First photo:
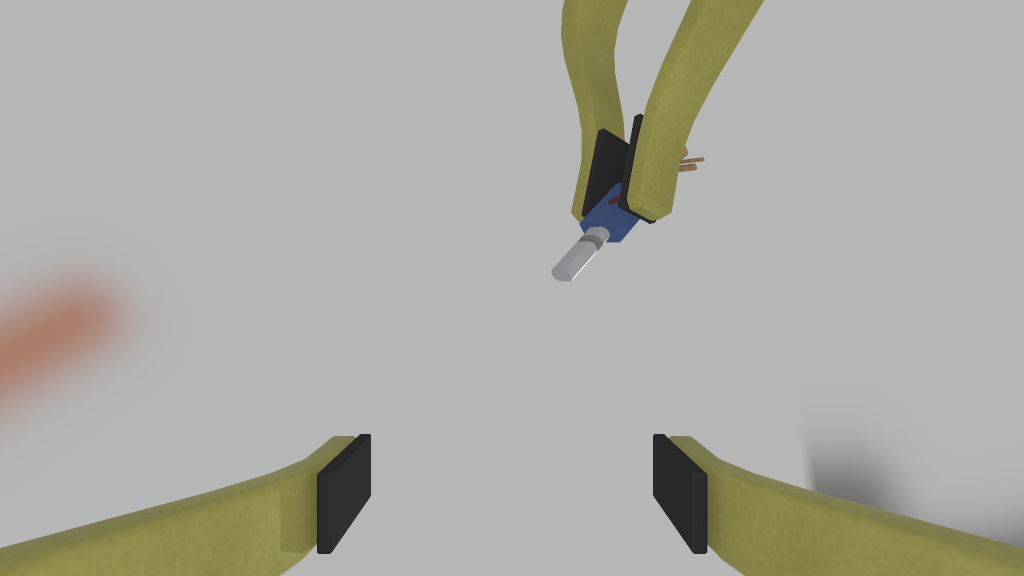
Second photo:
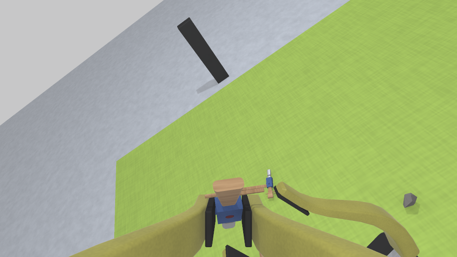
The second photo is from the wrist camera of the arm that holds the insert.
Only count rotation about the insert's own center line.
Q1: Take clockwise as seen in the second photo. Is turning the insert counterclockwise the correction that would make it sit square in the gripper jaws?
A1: No
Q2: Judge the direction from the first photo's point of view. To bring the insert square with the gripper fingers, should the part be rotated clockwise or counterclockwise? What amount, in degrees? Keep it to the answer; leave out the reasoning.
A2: Counterclockwise, 8°
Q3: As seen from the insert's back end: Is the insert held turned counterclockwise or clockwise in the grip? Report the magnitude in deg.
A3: Counterclockwise, 8°
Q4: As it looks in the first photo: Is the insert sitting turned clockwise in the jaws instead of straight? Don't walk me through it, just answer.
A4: Yes
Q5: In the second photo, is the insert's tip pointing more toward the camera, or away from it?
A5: Away
